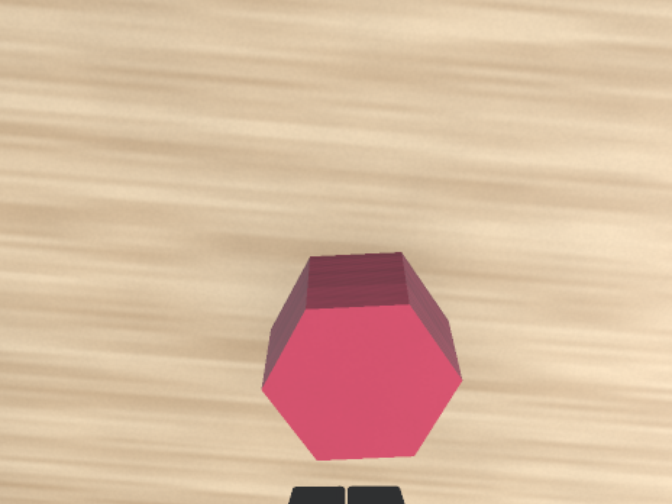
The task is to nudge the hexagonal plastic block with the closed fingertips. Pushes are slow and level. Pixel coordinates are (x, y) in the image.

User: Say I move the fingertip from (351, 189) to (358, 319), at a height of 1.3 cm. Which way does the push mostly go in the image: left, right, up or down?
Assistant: down

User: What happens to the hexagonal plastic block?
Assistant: It slides along with almost no turn.
